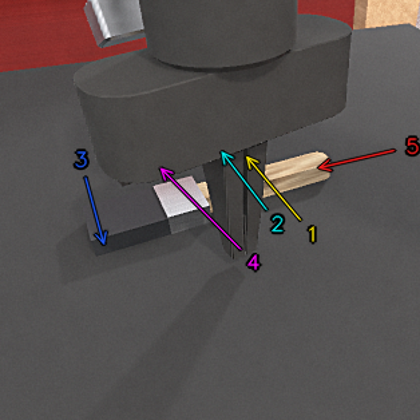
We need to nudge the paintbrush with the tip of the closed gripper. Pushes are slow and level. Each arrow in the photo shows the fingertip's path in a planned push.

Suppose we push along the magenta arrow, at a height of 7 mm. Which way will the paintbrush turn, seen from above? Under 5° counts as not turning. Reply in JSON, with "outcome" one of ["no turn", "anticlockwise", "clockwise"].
{"outcome": "clockwise"}
